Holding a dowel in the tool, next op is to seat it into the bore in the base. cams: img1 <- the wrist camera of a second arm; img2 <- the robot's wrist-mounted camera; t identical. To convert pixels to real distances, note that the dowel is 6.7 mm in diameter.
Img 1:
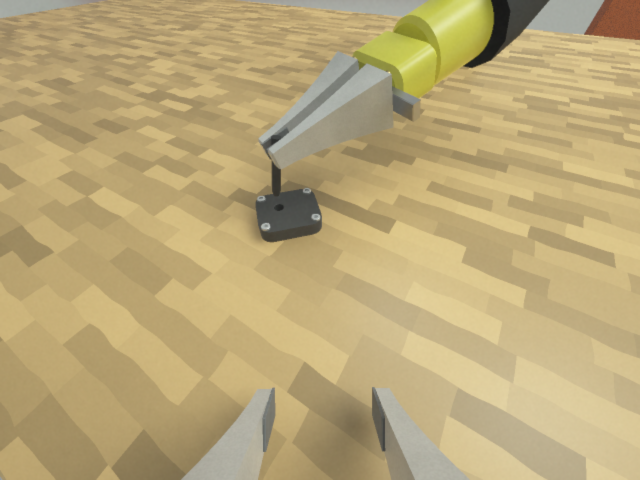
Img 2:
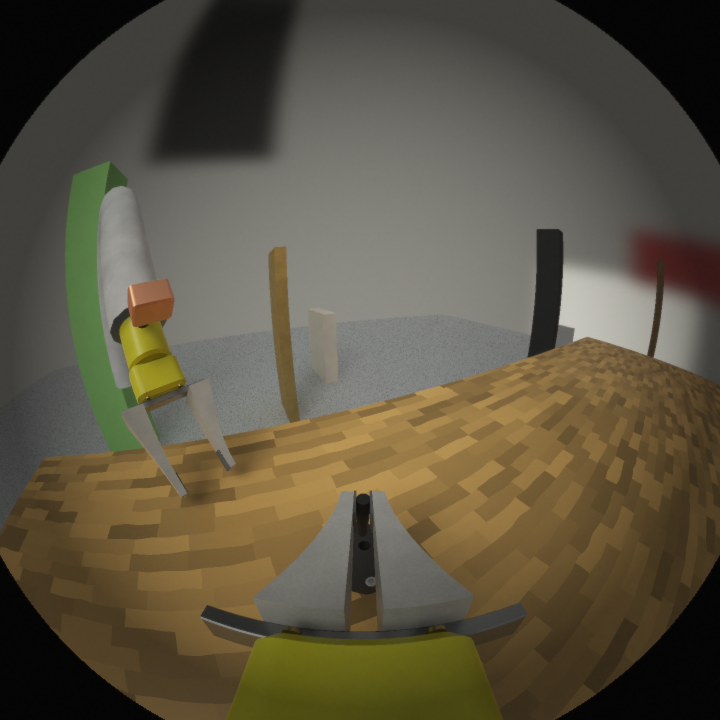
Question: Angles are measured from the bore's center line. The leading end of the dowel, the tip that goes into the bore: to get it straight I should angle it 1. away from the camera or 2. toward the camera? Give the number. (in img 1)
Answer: 1
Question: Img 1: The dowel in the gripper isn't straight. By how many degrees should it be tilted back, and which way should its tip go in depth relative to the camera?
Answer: 4°, tip away from the camera
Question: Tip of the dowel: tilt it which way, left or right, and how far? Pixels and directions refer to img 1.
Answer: 9° to the right
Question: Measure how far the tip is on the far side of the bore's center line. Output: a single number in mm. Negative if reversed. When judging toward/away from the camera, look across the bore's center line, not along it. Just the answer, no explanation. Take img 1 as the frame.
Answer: -1.3
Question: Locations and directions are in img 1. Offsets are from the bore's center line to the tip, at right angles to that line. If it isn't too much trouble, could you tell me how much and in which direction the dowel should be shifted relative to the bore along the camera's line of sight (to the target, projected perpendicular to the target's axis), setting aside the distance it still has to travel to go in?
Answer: 1.3 mm away from the camera
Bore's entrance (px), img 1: (278, 207)
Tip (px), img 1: (276, 194)
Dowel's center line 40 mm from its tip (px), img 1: (276, 143)
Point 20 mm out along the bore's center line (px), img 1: (275, 187)
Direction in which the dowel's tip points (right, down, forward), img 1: [-0.11, 0.71, 0.69]
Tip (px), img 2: (362, 533)
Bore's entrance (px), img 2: (364, 545)
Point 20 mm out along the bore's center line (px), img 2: (364, 529)
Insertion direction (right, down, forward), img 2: [0.01, 0.95, 0.31]
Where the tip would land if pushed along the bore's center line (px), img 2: (362, 544)
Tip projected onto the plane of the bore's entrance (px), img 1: (278, 208)
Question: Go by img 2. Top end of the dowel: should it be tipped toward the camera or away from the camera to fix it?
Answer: away
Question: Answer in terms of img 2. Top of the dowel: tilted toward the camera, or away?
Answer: Toward
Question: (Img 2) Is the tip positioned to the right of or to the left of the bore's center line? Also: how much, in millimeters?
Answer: Left, 1.2 mm
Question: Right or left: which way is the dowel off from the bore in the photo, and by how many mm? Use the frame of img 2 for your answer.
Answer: Left, 1.2 mm
